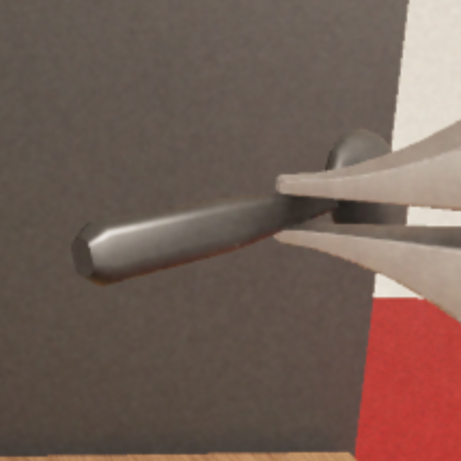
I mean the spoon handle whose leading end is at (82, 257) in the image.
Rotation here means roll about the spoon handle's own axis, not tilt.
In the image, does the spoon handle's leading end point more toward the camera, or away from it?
toward
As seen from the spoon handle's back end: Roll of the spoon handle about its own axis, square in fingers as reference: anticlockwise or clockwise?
clockwise
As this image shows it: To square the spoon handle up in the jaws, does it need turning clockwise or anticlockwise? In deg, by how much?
clockwise, 19°
